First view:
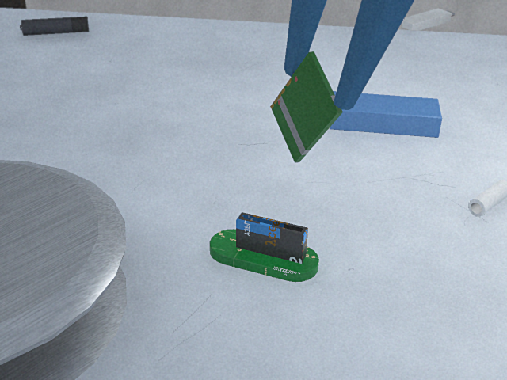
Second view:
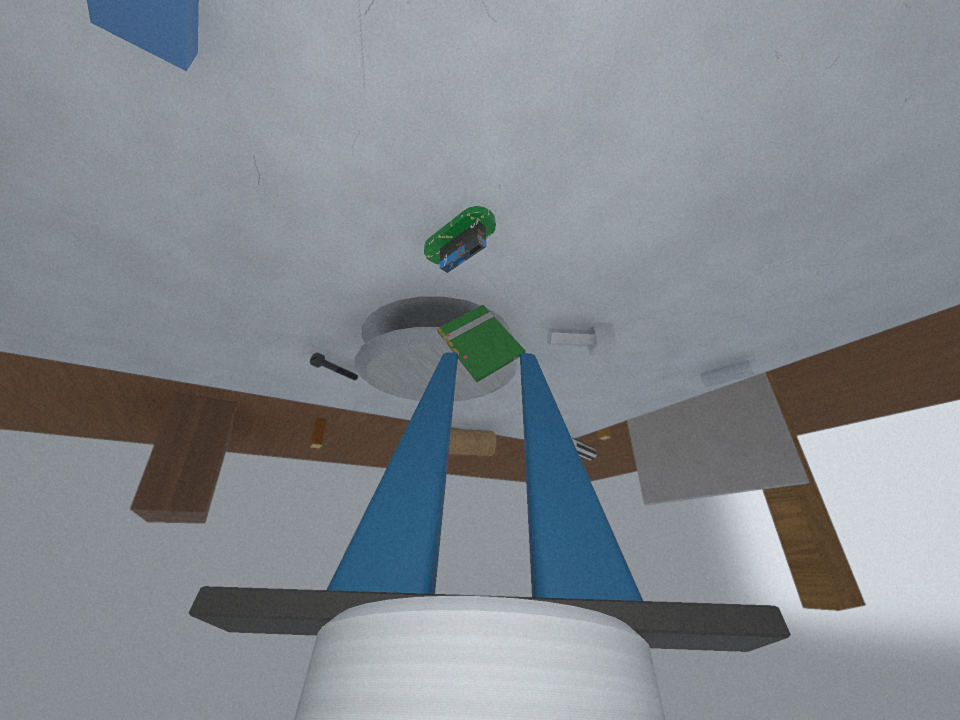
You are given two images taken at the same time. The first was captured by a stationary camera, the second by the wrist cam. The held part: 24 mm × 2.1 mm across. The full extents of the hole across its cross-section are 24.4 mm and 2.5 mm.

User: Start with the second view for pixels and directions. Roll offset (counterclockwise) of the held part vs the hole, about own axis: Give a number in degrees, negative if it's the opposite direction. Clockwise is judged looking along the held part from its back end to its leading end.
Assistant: -41
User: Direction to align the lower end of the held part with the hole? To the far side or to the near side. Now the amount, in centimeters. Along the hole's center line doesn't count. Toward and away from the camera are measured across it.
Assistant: 0.37 cm to the far side
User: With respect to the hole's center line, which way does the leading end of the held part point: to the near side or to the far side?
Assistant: Far side
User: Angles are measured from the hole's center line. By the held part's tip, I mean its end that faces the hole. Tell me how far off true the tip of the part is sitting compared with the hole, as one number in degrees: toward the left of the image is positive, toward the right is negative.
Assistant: 31°
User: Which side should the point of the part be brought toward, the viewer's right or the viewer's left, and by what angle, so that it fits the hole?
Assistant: The viewer's right, 31°
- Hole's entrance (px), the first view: (272, 223)
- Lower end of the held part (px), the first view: (284, 134)
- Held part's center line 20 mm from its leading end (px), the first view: (309, 102)
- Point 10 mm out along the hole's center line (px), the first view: (273, 201)
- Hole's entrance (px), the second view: (462, 258)
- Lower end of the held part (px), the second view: (460, 317)
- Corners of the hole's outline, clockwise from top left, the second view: (443, 268), (478, 244), (481, 247), (447, 271)
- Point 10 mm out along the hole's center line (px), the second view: (462, 274)
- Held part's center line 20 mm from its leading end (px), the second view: (485, 347)
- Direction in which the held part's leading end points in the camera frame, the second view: [-0.54, -0.67, 0.51]
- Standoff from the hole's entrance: 3.78 cm
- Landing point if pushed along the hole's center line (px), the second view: (460, 253)
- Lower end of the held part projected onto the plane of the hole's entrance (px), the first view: (280, 220)
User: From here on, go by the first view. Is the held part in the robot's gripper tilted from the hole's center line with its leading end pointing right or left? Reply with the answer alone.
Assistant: Left
